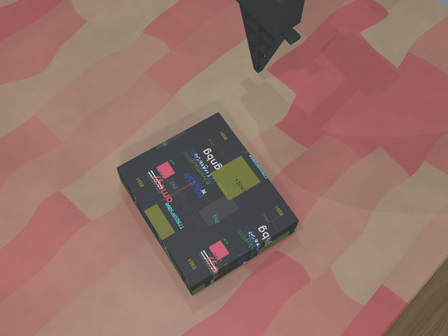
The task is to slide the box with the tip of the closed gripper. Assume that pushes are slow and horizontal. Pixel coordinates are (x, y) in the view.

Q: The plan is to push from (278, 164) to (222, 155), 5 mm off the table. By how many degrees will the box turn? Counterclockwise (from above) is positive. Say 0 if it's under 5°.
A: 14
